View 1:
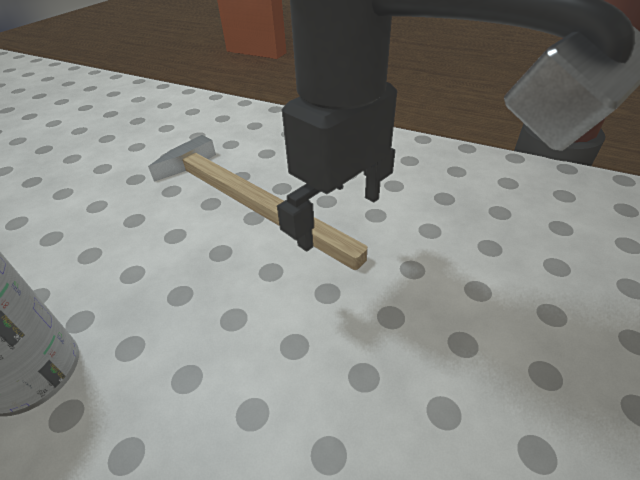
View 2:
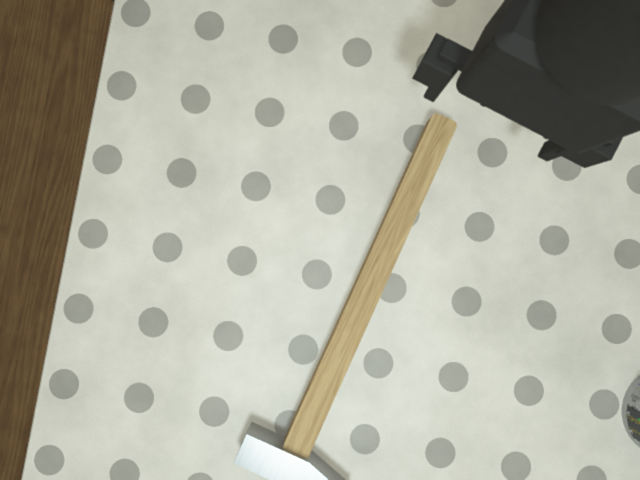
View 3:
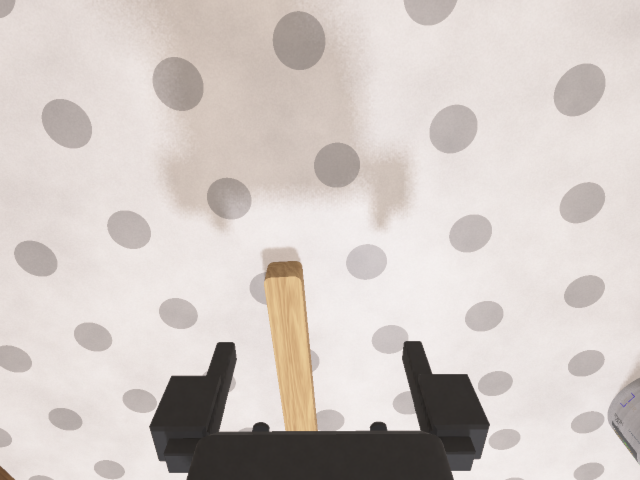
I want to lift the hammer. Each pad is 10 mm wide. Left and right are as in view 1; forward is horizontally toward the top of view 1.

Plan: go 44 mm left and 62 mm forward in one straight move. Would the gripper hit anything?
No
